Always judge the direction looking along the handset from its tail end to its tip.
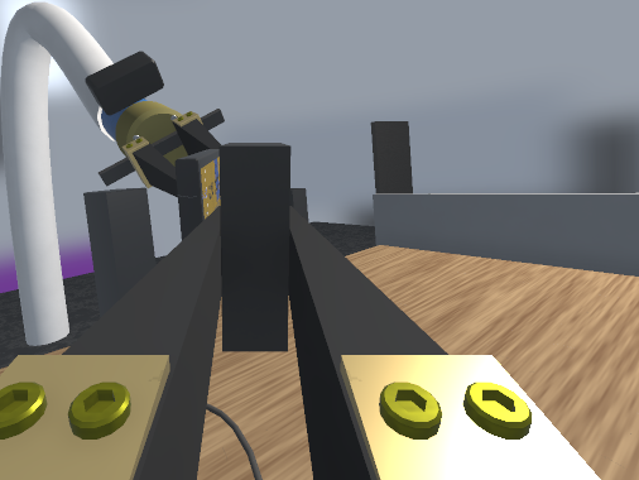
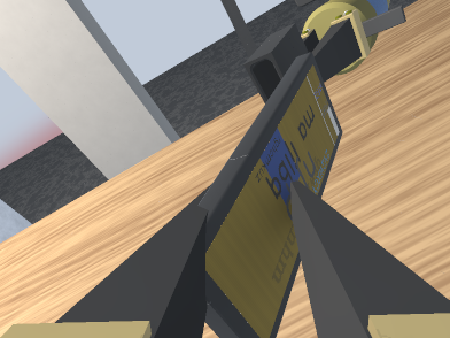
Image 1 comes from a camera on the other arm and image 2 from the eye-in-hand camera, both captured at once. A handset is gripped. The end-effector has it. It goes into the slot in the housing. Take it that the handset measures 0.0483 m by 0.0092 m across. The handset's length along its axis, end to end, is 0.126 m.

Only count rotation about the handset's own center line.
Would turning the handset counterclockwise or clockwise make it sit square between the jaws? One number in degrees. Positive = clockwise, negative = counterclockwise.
27

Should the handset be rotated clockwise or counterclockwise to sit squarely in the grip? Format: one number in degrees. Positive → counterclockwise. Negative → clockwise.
-27

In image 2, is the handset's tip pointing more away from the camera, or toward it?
away
